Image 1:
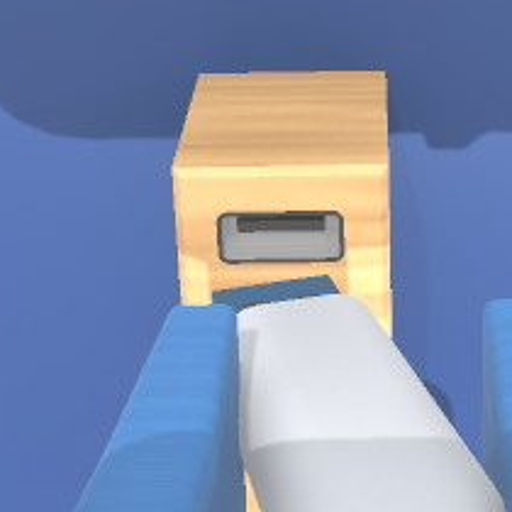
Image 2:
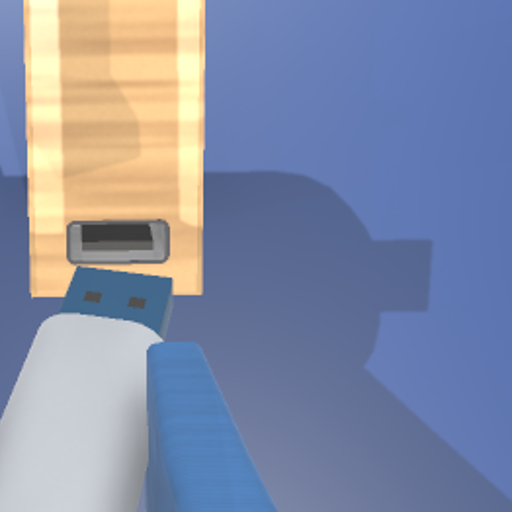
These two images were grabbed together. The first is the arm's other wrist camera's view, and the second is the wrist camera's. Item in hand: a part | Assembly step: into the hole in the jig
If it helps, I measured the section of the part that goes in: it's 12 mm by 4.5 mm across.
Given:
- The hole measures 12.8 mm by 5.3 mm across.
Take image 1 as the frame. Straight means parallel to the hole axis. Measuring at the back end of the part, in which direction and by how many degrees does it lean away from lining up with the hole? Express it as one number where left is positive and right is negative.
-13°

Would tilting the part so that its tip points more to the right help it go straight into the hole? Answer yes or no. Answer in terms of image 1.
yes

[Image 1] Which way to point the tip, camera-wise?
Toward the camera.

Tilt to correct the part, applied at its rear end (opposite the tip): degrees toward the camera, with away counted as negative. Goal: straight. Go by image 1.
-14°
